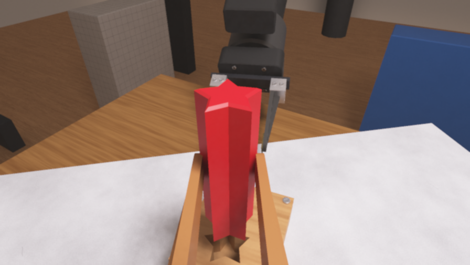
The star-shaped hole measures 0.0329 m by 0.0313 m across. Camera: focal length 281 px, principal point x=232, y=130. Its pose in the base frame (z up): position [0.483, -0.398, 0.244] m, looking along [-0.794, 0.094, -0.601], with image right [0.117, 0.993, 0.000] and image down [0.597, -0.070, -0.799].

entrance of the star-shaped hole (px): x=226, y=243
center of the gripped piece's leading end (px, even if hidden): x=229, y=223
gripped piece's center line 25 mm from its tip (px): x=229, y=197
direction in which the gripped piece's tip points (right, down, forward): [0.00, 0.80, 0.60]
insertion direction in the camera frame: [0.00, 0.80, 0.60]
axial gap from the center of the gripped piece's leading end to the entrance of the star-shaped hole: 26.9 mm
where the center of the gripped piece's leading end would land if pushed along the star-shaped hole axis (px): x=229, y=246
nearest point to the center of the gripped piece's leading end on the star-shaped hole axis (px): x=225, y=219
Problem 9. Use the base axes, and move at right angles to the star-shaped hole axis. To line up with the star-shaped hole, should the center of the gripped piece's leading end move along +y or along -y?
-y
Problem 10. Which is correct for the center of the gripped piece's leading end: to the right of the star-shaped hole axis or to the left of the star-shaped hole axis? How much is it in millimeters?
2.1 mm right
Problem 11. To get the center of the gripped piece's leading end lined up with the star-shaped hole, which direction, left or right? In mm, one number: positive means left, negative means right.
2.1
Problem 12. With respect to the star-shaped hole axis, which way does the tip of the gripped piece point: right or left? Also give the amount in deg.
0 deg
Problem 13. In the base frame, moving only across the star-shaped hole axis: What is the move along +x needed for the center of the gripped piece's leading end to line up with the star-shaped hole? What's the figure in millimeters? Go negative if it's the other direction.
-3.0
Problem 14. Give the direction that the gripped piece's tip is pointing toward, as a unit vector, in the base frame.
[0.00, 0.00, -1.00]
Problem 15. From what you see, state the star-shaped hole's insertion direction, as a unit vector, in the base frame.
[0.00, 0.00, -1.00]
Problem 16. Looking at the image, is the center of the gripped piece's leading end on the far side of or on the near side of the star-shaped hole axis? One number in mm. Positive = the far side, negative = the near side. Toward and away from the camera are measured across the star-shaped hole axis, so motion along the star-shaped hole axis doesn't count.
-2.8
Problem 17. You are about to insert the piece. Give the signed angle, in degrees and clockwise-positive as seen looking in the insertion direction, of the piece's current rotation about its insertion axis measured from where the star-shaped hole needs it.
-5°
